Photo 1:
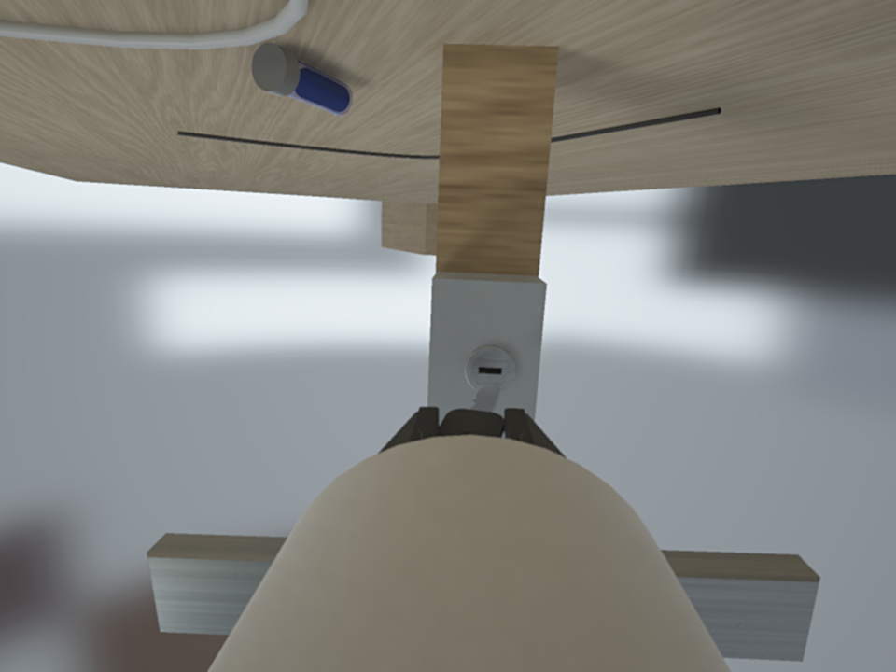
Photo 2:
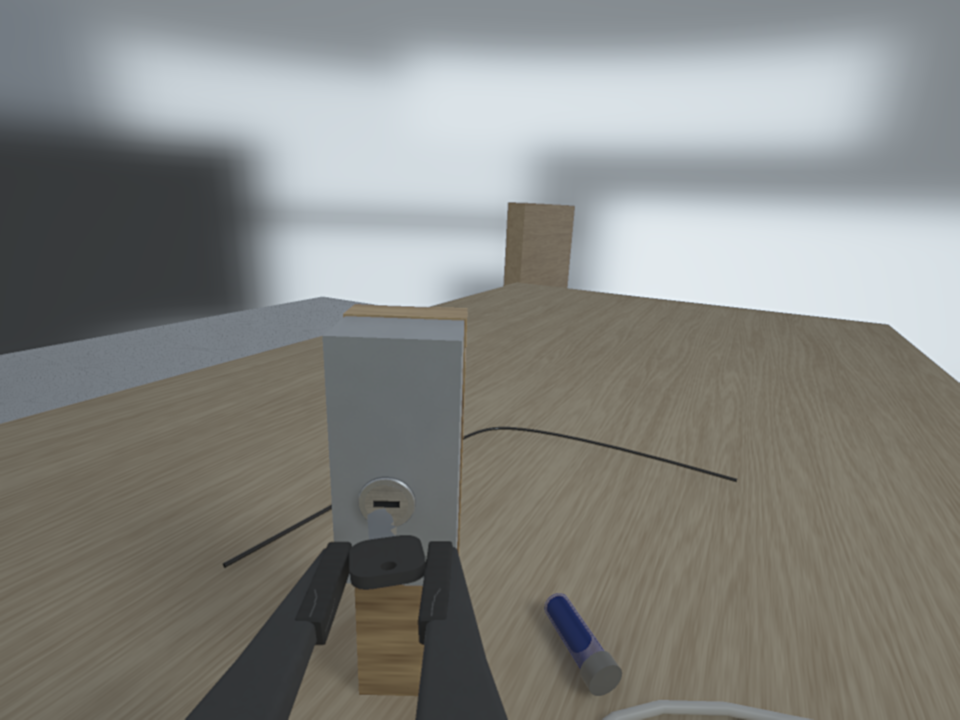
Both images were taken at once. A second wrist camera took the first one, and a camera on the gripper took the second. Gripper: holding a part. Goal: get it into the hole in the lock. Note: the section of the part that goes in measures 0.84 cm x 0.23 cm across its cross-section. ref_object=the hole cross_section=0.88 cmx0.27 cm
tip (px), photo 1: (490, 386)
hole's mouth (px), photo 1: (490, 370)
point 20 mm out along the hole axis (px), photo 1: (492, 388)
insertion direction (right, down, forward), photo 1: [0.06, -0.23, 0.97]
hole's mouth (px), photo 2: (386, 504)
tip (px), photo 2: (381, 512)
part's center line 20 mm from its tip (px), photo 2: (385, 543)
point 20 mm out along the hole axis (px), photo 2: (375, 542)
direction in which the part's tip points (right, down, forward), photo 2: [-0.24, -0.14, 0.96]
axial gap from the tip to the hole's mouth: 9 mm
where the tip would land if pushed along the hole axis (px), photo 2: (386, 496)
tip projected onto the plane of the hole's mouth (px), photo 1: (489, 378)

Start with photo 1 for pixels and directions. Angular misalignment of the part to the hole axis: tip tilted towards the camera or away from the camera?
towards

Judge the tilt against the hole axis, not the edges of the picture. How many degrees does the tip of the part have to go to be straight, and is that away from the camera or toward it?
7.3°, away from the camera

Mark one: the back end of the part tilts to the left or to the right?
left

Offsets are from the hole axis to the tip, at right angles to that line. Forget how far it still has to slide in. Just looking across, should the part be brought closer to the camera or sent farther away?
closer

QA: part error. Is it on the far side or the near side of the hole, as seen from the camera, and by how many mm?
Far side, 3 mm
